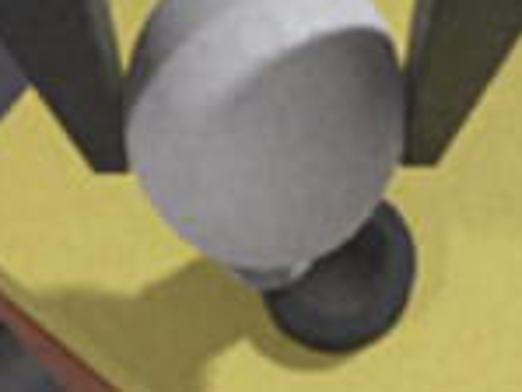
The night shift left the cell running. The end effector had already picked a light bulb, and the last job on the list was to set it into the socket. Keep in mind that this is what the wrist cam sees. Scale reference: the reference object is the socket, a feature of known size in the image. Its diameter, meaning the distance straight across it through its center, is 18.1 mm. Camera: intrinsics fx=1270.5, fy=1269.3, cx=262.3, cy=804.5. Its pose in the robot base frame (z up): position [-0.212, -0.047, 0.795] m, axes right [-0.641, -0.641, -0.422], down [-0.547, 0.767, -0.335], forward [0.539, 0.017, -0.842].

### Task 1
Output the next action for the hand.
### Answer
Move the light bulb 12.2 mm right and 0.9 mm to the near side. Then slide it straight in.
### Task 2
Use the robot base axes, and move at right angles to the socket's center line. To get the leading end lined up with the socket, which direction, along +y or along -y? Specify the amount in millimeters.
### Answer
6.7 mm -y
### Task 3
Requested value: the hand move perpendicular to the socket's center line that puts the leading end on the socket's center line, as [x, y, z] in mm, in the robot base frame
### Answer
[-8.6, -6.7, -5.5]
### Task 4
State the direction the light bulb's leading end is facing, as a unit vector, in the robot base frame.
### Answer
[0.54, 0.00, -0.84]
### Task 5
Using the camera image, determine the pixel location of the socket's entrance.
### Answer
(338, 261)
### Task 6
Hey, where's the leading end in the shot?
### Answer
(266, 241)
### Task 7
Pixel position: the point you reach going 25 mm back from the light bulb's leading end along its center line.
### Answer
(264, 167)
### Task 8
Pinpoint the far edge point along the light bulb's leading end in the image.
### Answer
(268, 194)
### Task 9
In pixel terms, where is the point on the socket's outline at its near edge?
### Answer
(335, 315)
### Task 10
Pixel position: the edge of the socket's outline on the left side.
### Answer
(284, 259)
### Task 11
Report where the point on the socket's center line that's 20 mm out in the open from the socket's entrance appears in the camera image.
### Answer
(344, 207)
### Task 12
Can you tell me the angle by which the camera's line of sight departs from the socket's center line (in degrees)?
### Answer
22.5
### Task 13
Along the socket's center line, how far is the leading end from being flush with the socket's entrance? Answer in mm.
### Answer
4.8 mm
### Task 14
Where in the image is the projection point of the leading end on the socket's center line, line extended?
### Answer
(339, 249)
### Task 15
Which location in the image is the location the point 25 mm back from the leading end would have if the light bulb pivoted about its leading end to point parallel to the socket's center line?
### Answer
(264, 167)
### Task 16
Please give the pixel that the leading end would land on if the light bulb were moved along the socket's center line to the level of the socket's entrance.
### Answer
(266, 253)
